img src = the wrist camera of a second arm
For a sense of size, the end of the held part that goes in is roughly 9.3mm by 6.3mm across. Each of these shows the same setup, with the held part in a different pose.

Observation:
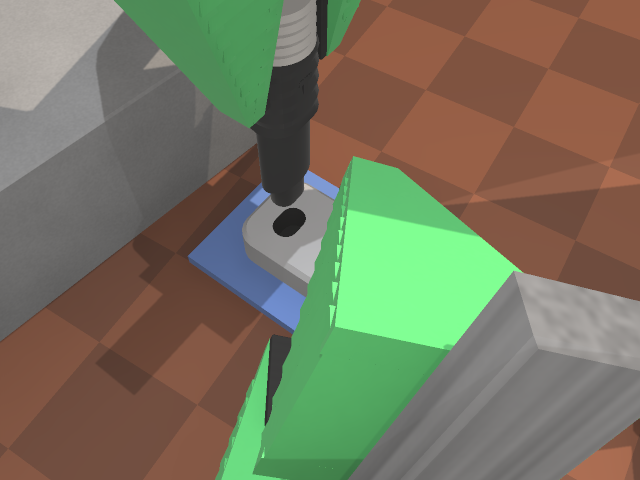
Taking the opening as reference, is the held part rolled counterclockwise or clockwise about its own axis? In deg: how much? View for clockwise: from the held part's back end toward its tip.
0°

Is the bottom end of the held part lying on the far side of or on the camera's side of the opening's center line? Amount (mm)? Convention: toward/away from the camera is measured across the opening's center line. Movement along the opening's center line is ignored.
0.0 mm

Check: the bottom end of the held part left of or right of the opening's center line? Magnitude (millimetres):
0.0 mm
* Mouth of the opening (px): [289, 222]
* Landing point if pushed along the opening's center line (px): [289, 222]
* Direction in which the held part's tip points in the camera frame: [-0.01, 0.54, 0.84]

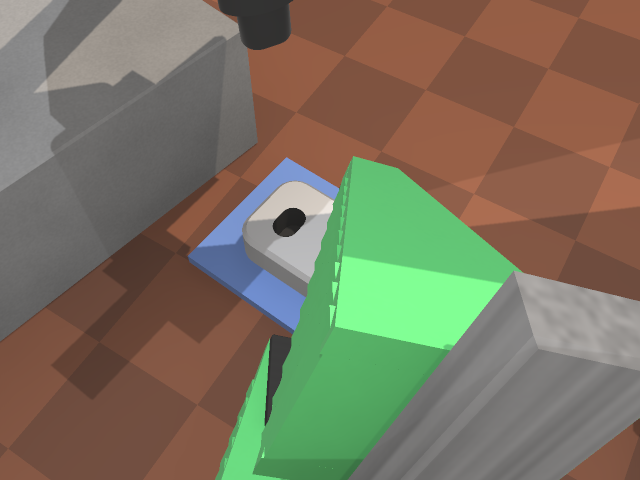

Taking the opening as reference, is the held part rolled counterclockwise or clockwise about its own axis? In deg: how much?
29° clockwise

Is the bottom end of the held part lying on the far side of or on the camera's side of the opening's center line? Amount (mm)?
1.3 mm to the camera's side

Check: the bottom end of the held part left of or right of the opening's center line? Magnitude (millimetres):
2.2 mm left
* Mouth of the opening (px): [289, 222]
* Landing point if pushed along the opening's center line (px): [281, 226]
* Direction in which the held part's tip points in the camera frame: [0.03, 0.51, 0.86]

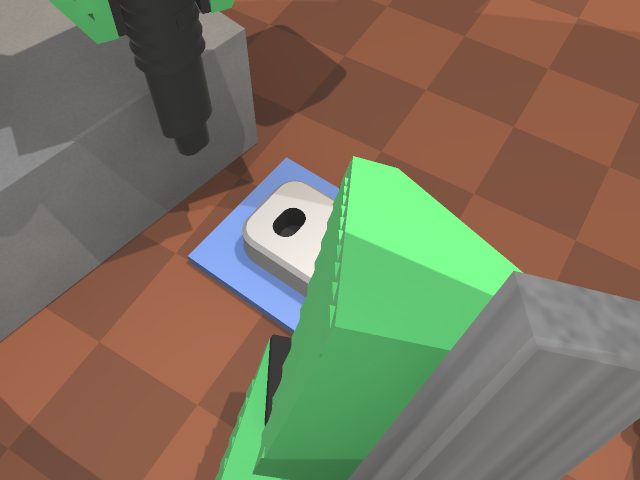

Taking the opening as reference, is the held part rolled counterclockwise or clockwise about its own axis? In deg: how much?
3° clockwise

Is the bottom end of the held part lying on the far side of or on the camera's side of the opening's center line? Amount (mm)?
18.4 mm to the far side

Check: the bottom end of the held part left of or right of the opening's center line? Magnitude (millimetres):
21.1 mm left
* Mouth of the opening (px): [289, 222]
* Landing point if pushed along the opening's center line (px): [202, 178]
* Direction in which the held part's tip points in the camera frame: [0.02, 0.58, 0.82]

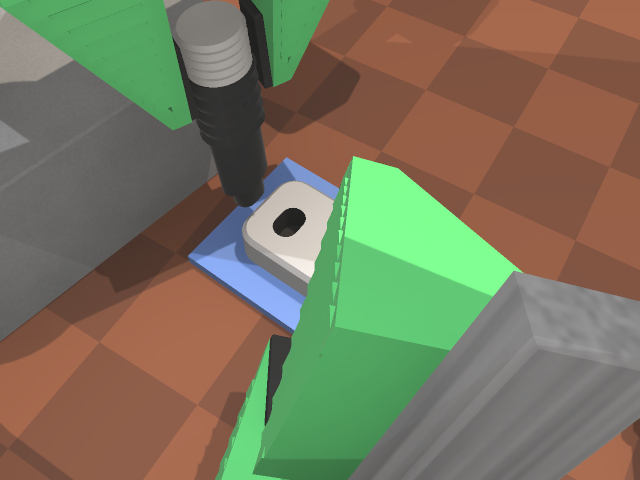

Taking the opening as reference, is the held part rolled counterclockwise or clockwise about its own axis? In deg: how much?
1° clockwise

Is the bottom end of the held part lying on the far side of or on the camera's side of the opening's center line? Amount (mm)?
9.9 mm to the far side

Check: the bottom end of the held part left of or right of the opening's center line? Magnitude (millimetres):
9.7 mm left
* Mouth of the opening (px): [289, 222]
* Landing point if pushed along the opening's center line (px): [249, 195]
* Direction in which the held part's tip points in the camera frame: [0.04, 0.52, 0.85]

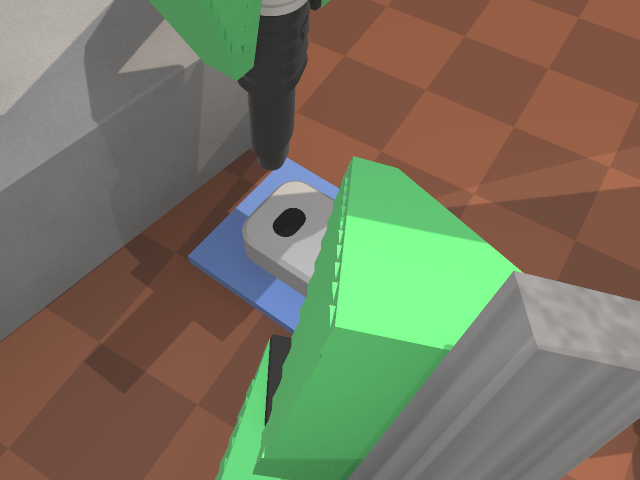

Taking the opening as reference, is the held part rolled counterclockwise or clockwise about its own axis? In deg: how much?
19° counterclockwise

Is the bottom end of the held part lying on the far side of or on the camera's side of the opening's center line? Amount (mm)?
2.3 mm to the far side

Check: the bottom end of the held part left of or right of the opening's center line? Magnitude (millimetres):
2.8 mm left
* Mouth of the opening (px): [289, 222]
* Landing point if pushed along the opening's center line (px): [278, 215]
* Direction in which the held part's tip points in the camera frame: [-0.06, 0.49, 0.87]

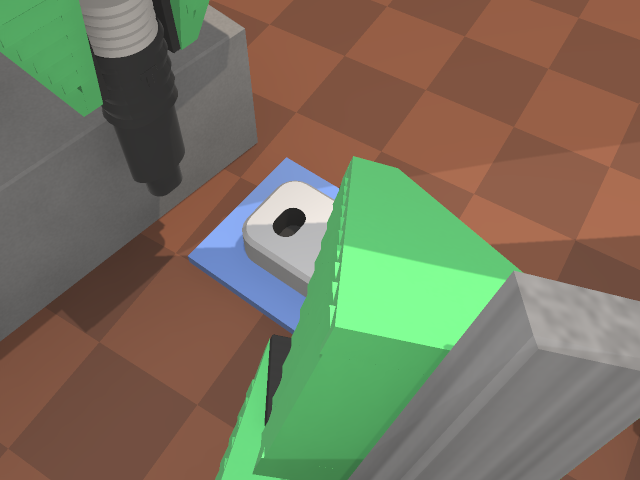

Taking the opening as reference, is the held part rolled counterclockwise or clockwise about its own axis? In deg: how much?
4° clockwise

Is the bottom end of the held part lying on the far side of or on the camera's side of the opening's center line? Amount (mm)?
9.4 mm to the far side

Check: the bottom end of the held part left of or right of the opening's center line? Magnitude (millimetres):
28.8 mm left
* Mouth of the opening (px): [289, 222]
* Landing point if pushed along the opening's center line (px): [175, 213]
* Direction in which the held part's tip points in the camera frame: [-0.03, 0.52, 0.85]

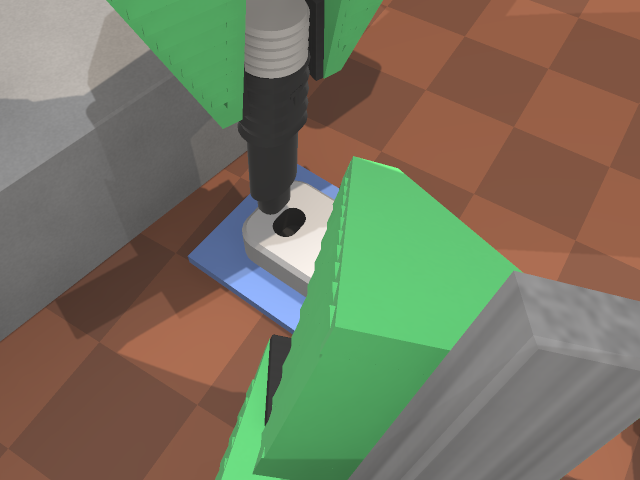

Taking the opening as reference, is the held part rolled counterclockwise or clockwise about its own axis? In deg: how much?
1° counterclockwise

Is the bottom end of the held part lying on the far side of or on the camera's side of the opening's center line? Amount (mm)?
1.4 mm to the far side

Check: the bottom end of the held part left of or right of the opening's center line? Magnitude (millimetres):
3.5 mm left
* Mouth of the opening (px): [289, 222]
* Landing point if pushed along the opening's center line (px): [275, 218]
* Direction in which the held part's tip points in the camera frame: [-0.05, 0.56, 0.83]
